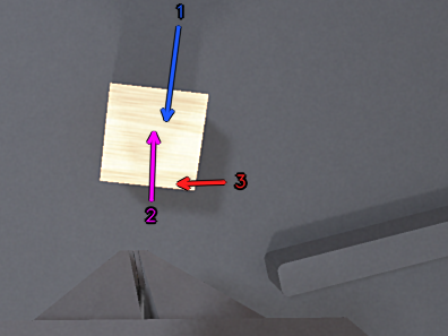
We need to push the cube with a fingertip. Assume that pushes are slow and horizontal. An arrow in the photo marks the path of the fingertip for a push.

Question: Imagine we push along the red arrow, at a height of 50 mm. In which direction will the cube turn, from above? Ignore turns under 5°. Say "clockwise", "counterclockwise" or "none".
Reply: clockwise
